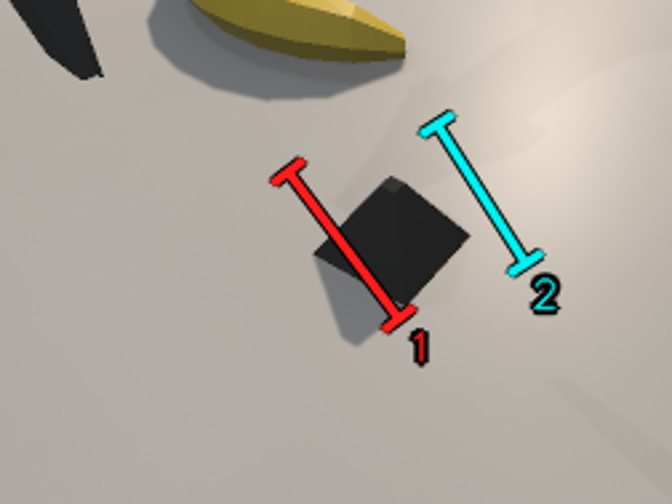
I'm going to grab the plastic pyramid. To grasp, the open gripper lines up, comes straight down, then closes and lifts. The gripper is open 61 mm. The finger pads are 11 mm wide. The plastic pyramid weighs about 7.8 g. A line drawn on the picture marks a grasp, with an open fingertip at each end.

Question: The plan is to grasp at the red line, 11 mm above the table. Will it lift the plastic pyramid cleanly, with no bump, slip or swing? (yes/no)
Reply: no
